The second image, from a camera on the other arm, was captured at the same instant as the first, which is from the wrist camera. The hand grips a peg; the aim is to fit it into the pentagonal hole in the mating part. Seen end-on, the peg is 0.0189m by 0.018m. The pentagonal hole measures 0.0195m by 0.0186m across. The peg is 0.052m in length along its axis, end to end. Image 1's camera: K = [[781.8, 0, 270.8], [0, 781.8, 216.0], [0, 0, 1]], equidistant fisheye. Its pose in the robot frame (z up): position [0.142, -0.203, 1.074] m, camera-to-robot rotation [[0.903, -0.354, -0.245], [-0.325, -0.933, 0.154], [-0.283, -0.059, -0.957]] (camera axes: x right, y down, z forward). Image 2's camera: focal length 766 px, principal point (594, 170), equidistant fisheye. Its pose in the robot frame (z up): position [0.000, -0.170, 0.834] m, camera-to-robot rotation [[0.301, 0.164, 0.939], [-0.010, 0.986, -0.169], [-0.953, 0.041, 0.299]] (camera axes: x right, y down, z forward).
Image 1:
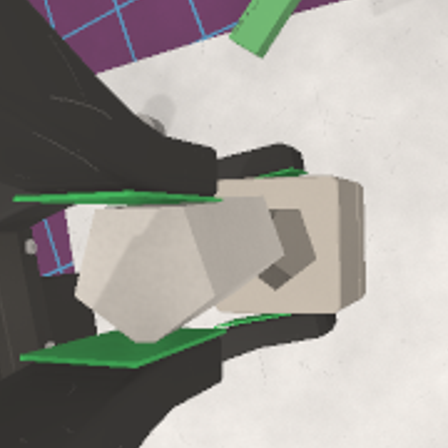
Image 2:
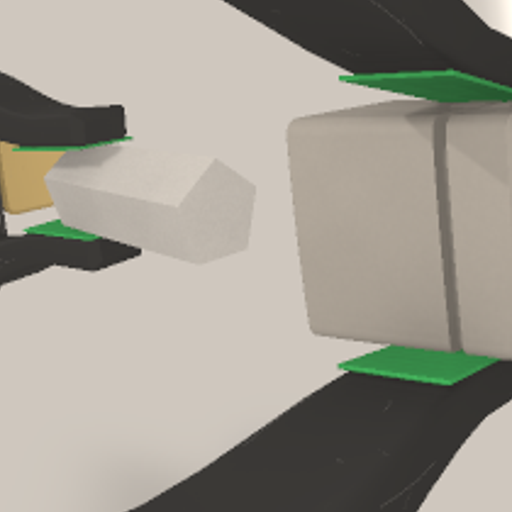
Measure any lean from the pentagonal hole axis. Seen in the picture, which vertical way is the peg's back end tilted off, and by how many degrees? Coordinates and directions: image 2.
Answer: Up, 5°
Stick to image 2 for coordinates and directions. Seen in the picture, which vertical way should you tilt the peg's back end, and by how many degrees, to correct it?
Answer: Down, 5°
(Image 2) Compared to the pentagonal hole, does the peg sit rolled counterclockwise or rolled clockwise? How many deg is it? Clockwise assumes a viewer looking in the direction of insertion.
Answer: 0°
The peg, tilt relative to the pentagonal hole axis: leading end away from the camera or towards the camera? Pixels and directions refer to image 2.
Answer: Towards
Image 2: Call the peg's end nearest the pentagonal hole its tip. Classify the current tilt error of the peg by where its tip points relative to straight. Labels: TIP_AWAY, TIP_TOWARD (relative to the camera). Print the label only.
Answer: TIP_TOWARD
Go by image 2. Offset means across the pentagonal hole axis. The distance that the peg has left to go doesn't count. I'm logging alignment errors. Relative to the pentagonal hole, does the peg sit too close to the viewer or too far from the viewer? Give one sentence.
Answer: It sits too far from the viewer.
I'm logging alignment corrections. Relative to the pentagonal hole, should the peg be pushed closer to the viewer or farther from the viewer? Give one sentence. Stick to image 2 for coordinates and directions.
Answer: It should be pushed closer to the viewer.
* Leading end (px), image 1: (234, 239)
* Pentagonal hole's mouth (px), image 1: (274, 245)
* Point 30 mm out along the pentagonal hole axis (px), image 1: (230, 250)
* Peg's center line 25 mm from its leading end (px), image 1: (199, 251)
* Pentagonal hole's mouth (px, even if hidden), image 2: (354, 209)
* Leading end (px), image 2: (220, 213)
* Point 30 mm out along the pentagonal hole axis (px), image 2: (216, 203)
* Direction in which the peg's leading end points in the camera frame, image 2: [0.92, 0.09, -0.37]
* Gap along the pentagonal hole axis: 30.9 mm
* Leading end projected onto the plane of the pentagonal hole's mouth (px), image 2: (360, 221)
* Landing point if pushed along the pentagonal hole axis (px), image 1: (280, 236)
